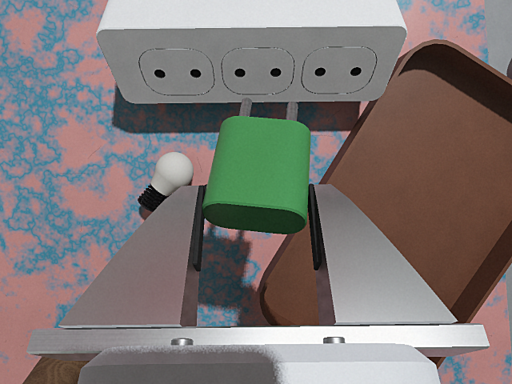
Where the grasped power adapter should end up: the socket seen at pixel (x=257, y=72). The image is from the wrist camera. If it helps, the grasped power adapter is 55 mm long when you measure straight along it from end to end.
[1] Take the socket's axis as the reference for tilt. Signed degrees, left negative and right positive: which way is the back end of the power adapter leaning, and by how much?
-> -7°

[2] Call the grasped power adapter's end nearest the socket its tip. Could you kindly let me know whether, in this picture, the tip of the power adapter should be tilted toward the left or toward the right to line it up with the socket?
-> The tip should be tilted toward the left.

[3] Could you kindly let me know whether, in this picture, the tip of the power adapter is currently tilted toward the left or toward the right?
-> The tip is tilted toward the right.

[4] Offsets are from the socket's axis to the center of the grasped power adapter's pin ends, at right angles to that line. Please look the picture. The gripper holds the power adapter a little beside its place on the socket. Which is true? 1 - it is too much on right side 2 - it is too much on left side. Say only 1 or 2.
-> 1

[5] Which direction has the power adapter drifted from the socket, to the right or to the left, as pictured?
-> It has drifted to the right.

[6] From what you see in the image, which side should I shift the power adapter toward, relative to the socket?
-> The left

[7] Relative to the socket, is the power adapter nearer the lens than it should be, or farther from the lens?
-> Nearer

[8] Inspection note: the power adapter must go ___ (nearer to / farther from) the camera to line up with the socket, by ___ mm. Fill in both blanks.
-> Farther from, 20.7 mm
